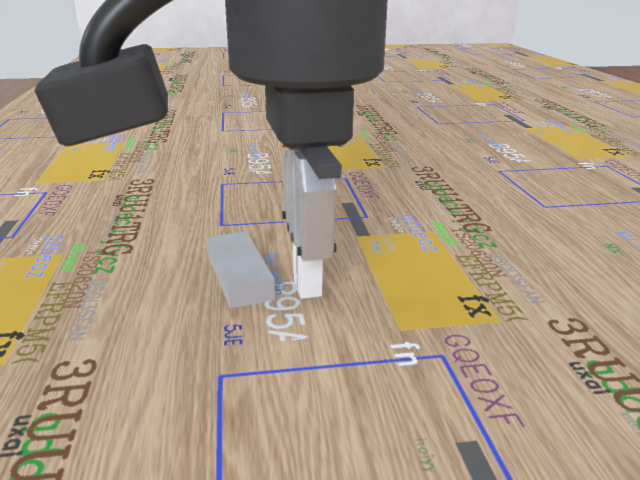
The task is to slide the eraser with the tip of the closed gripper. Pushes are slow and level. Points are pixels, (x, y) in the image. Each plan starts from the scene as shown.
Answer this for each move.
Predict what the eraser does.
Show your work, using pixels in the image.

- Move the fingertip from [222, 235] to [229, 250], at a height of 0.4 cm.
Center of mass: [238, 266]
The line of the push goes through the center of mass.
That leaves almost no lever to turn it.
Answer: It slides along with almost no turn.

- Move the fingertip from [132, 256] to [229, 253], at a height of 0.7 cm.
Center of mass: [238, 266]
Looking along the push, its line passes 1.5 cm left of the center of mass.
Pushing on the left turns it clockwise.
Answer: It slides, and turns clockwise by about 20° (seen from above).

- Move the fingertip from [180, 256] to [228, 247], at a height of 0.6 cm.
Center of mass: [238, 266]
Looking along the push, its line passes 2.6 cm left of the center of mass.
Pushing on the left turns it clockwise.
Answer: It slides, and turns clockwise by about 30° (seen from above).

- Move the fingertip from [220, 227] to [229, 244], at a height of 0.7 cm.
Center of mass: [238, 266]
The line of the push goes through the center of mass.
That leaves almost no lever to turn it.
Answer: It slides along with almost no turn.

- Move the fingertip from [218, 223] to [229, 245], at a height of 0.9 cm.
Center of mass: [238, 266]
The line of the push goes through the center of mass.
That leaves almost no lever to turn it.
Answer: It slides along with almost no turn.

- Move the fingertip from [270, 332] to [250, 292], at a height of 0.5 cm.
Center of mass: [238, 266]
The line of the push goes through the center of mass.
That leaves almost no lever to turn it.
Answer: It slides along with almost no turn.

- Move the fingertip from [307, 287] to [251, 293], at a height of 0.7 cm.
Center of mass: [238, 266]
Looking along the push, its line passes 3.1 cm left of the center of mass.
Pushing on the left turns it clockwise.
Answer: It slides, and turns clockwise by about 25° (seen from above).

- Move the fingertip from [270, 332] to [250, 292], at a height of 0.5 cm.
Center of mass: [238, 266]
The line of the push goes through the center of mass.
That leaves almost no lever to turn it.
Answer: It slides along with almost no turn.
